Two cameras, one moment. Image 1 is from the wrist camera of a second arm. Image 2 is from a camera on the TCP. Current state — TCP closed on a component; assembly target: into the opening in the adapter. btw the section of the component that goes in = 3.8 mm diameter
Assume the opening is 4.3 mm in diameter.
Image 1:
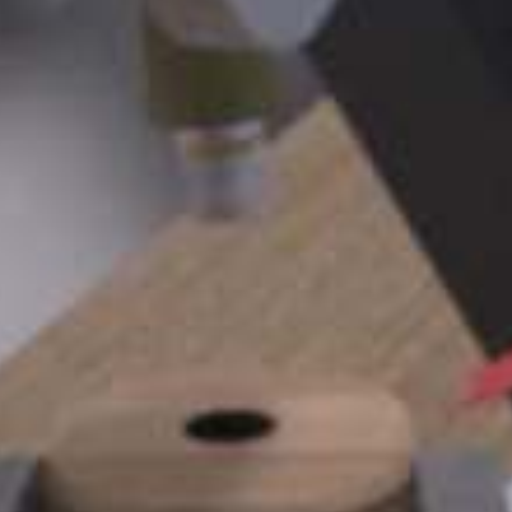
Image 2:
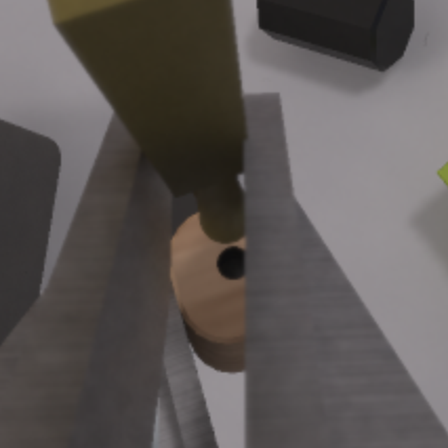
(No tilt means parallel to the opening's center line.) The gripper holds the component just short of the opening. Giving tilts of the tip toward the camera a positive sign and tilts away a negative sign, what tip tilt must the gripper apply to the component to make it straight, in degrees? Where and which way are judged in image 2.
+4°
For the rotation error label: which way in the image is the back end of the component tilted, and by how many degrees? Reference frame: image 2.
Left, 4°
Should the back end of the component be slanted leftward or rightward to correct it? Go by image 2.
It should be slanted rightward.
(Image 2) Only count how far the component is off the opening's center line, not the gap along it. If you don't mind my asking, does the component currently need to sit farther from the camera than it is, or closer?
closer
